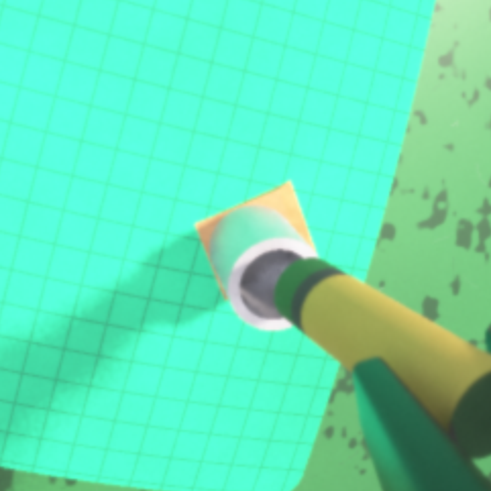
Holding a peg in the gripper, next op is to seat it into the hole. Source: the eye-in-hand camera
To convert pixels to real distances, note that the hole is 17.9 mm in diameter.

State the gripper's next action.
Swing the peg's rear end 10 degrees left, pivoting on its leading end. Shift the peg 3.8 mm left and 2.7 mm down in the image. Then guide it straight in.
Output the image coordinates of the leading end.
(306, 290)
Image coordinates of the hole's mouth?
(277, 285)
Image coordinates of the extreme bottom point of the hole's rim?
(276, 320)
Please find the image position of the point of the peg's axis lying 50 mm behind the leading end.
(431, 375)
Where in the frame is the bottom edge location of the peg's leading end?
(305, 323)
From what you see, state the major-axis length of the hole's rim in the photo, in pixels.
77 px
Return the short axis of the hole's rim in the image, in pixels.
68 px
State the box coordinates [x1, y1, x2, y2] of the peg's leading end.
[273, 257, 338, 323]
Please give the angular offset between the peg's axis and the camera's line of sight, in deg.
31 degrees
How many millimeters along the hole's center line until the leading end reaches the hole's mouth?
12.1 mm
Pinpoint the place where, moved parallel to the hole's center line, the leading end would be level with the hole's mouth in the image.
(293, 273)
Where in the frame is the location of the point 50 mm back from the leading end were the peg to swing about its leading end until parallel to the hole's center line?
(382, 391)
